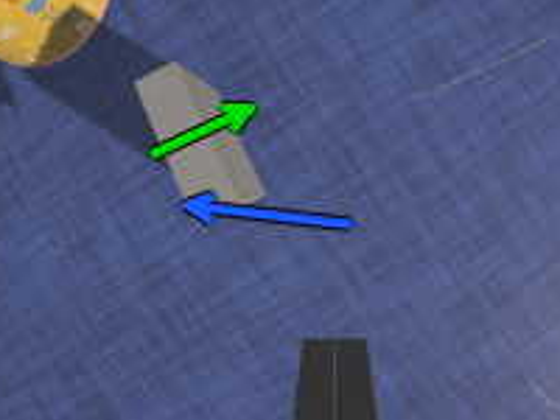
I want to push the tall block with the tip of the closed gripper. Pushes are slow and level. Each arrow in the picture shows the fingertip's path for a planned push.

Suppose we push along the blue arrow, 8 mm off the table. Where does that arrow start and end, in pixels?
From [348, 224] to [187, 205]

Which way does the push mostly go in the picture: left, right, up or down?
left

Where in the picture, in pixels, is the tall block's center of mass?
[207, 146]

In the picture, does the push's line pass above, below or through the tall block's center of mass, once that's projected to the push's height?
Below it

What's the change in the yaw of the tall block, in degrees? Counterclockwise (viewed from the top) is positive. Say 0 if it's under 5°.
-63
